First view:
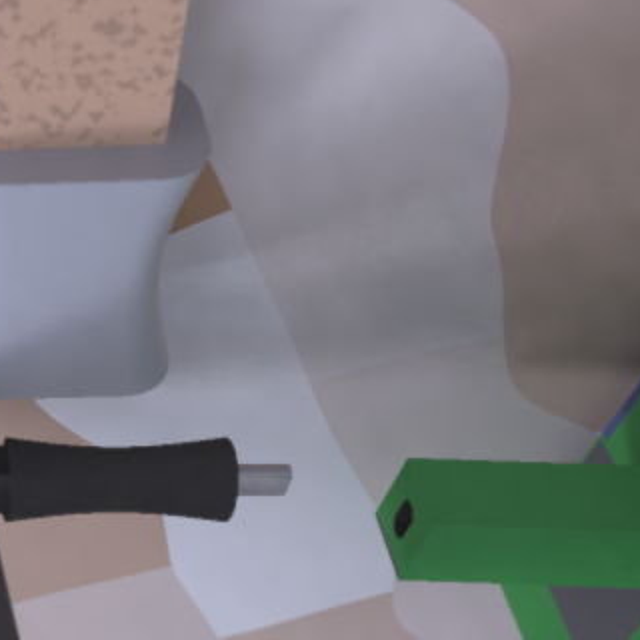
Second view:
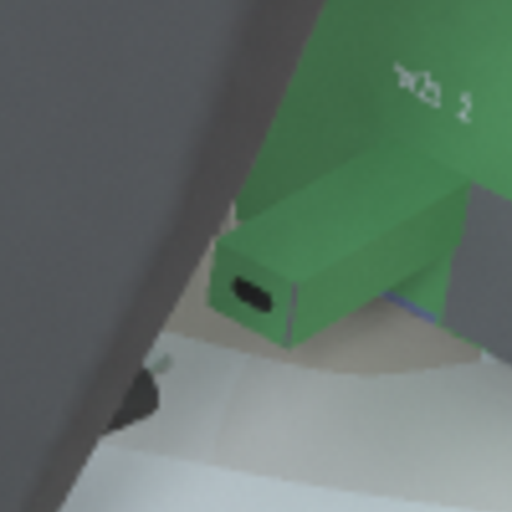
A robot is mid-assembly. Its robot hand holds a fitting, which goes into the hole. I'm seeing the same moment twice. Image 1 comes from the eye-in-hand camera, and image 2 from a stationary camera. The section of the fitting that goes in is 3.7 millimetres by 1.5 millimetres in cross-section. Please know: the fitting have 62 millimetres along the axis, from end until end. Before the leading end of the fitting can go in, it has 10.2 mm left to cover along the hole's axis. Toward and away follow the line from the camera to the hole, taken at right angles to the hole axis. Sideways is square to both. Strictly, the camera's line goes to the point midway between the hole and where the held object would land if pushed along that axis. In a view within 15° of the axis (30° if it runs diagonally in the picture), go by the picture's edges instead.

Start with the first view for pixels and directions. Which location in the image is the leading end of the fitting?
[286, 479]

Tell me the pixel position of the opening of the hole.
[403, 519]

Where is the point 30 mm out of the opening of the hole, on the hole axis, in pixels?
[63, 508]

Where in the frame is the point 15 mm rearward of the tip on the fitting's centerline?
[116, 479]

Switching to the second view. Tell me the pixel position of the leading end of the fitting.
[155, 354]

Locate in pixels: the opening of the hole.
[252, 295]

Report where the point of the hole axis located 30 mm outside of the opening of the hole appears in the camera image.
[23, 433]

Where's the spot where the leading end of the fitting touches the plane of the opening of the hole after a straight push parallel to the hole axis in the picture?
[231, 309]

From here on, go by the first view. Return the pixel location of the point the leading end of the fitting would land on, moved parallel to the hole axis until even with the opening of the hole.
[401, 483]

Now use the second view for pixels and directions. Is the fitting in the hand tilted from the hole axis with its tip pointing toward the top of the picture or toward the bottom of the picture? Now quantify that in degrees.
1.4 deg up

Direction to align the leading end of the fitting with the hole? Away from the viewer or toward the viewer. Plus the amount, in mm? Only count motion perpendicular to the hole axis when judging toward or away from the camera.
3 mm toward

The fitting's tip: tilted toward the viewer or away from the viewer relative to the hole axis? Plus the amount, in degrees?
2.0 deg away
